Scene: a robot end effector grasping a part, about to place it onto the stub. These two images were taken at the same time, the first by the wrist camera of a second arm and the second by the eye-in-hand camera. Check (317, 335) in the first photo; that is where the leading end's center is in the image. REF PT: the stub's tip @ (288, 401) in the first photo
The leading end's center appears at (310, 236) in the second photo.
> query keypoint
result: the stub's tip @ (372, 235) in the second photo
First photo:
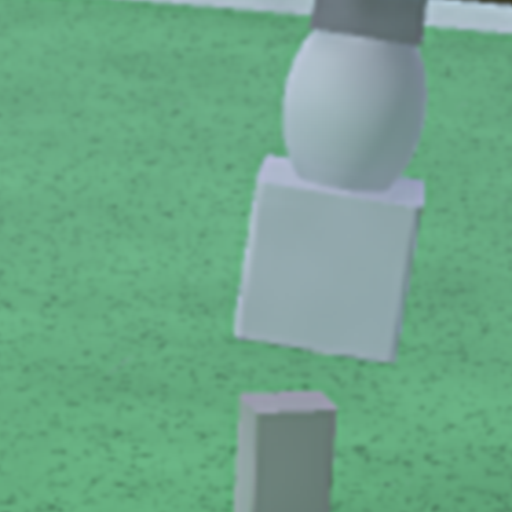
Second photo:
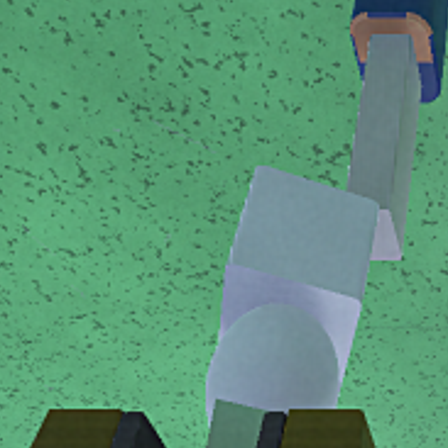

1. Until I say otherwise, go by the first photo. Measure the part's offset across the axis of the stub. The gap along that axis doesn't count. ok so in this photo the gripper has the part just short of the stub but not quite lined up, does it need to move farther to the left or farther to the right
farther to the left
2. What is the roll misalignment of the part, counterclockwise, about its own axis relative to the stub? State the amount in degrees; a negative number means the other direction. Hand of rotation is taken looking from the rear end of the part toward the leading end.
-22.3
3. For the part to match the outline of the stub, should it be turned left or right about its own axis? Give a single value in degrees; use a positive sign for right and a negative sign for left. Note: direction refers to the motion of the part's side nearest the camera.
22.3
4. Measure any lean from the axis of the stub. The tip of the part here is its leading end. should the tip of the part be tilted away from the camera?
yes
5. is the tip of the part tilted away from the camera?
no
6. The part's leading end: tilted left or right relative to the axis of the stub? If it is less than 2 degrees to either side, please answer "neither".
Left
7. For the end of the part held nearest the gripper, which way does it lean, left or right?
right
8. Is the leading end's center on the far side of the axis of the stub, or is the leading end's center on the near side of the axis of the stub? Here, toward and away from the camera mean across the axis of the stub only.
Far side
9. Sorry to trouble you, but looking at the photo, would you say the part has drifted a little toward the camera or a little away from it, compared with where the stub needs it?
away
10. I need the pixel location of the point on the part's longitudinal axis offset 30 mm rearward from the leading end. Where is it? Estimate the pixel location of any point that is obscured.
(359, 79)
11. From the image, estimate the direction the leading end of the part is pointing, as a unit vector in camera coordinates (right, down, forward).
[-0.15, 0.95, 0.28]
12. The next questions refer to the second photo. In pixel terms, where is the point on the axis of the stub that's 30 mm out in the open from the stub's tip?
(349, 409)
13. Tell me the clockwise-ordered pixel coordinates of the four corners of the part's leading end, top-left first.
(256, 160), (381, 201), (356, 301), (244, 269)
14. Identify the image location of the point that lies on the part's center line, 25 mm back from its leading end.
(277, 375)
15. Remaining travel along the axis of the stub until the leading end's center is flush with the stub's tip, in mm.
5.5 mm
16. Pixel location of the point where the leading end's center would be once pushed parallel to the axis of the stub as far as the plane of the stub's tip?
(315, 206)
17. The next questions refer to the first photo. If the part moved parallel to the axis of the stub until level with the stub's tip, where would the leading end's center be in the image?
(314, 380)
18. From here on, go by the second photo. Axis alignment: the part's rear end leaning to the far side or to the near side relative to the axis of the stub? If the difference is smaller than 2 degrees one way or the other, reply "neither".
Near side
